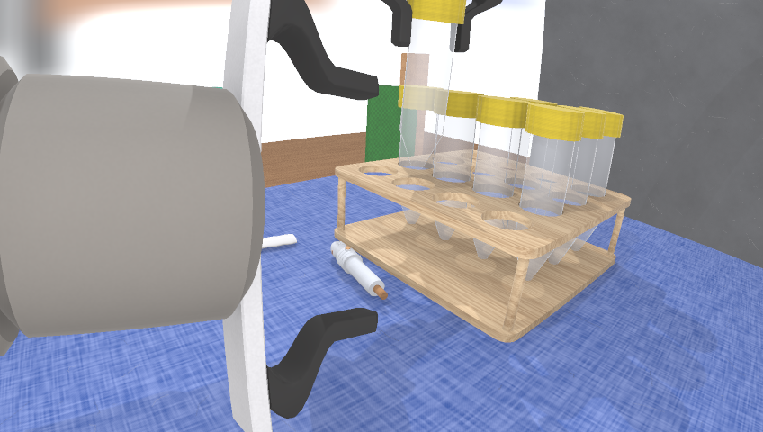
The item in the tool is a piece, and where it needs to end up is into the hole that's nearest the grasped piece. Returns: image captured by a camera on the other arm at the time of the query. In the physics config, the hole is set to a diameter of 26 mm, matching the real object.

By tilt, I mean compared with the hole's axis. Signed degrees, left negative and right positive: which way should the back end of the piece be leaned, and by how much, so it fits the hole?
-3°
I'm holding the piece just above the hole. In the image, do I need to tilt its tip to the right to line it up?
Yes
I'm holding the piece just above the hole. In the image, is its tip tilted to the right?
No
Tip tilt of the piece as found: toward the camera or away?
As found, the tip is tilted 8° away from the camera.
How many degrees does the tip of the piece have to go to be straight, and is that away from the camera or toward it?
8°, toward the camera
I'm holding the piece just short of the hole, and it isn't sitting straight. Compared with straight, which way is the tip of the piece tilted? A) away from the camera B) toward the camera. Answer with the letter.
A
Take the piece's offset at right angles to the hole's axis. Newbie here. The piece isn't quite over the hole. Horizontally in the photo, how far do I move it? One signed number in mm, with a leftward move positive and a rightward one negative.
+1.2 mm
